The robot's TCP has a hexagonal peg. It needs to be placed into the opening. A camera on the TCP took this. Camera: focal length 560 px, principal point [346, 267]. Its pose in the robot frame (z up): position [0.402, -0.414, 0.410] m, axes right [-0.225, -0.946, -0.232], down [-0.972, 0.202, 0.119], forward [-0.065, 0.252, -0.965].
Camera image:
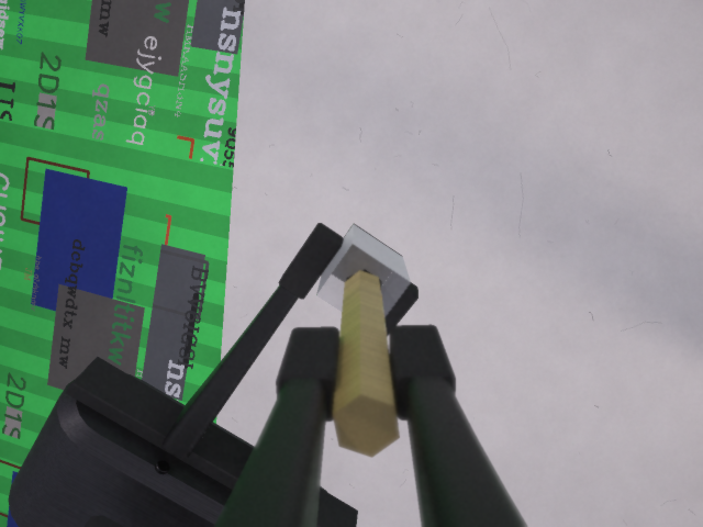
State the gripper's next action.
Twist the hexagonal peg 14 degrees clockwise, as seen from its back end. Then push it straight in.

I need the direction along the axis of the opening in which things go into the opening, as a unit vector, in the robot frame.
[0.18, 0.17, -0.97]

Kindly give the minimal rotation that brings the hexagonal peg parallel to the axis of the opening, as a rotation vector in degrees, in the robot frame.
[0, 0, 0]

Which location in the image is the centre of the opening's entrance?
[363, 289]

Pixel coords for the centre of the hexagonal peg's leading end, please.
[363, 289]

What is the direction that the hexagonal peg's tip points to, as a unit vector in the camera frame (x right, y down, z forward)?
[0.02, -0.26, 0.97]

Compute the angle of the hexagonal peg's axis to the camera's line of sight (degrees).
17 degrees

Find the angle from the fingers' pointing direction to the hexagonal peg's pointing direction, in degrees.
0 degrees

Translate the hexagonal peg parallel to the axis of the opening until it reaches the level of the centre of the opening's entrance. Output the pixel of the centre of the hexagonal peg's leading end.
[363, 288]

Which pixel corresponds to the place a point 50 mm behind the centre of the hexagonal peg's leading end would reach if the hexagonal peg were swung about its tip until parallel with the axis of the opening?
[365, 368]

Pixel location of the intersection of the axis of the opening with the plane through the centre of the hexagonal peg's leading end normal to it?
[363, 289]
